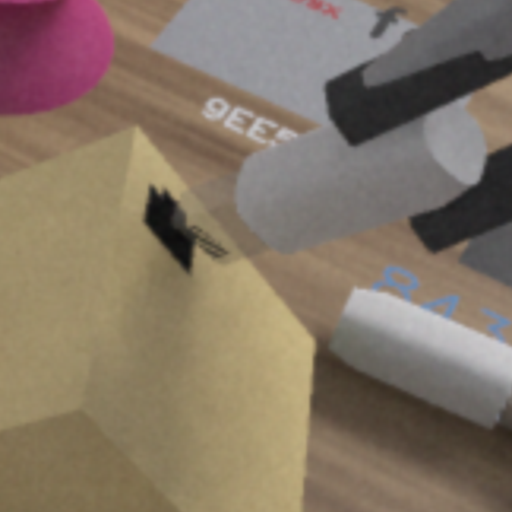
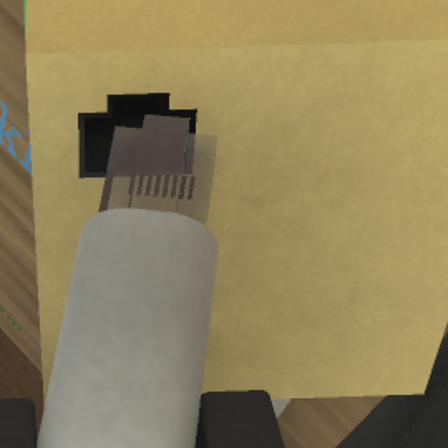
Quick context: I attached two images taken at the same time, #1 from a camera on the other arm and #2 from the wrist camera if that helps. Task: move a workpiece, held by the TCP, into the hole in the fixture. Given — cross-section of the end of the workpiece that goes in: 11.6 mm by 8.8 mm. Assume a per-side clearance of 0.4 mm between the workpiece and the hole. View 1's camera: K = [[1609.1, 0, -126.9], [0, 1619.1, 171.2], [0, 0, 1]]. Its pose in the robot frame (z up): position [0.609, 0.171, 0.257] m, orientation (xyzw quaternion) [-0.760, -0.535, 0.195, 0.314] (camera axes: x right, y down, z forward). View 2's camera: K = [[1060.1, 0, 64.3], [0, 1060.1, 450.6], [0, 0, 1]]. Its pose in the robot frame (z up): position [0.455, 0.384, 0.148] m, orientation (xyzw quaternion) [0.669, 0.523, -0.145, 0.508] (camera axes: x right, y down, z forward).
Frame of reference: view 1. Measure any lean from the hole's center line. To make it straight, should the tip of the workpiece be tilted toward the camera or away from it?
The tip should be tilted 16° toward the camera.
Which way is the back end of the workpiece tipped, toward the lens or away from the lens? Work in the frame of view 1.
Toward the lens
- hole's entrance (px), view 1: [170, 229]
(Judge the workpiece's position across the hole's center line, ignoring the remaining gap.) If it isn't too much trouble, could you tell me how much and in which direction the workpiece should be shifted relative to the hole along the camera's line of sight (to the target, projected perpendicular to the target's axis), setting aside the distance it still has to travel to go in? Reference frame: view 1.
2.9 mm toward the camera
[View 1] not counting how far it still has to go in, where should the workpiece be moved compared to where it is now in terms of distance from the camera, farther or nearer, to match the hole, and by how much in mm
nearer, 2.9 mm
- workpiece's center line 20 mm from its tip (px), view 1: [295, 195]
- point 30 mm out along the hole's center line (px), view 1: [343, 170]
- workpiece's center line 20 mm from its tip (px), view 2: [142, 287]
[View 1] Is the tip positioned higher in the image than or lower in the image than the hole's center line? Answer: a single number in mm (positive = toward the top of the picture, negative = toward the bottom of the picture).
-1.5
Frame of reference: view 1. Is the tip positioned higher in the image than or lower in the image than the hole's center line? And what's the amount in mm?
lower, 1.5 mm
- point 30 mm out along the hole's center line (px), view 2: [157, 311]
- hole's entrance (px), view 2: [136, 144]
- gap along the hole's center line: 3.6 mm
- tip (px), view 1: [200, 229]
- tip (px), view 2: [165, 150]
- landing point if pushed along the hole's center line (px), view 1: [181, 235]
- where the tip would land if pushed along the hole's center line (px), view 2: [162, 133]
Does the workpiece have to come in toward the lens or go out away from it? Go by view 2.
out
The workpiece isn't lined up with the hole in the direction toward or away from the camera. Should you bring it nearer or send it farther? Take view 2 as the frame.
Farther
